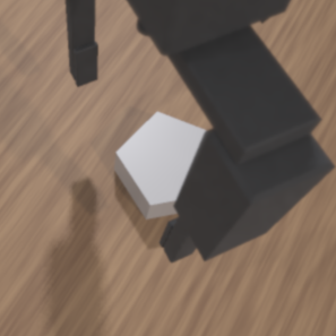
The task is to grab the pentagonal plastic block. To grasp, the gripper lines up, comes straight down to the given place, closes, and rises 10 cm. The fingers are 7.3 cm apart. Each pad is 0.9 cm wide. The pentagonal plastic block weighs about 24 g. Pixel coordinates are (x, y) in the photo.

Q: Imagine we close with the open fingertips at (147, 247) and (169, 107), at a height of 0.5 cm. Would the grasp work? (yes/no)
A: yes
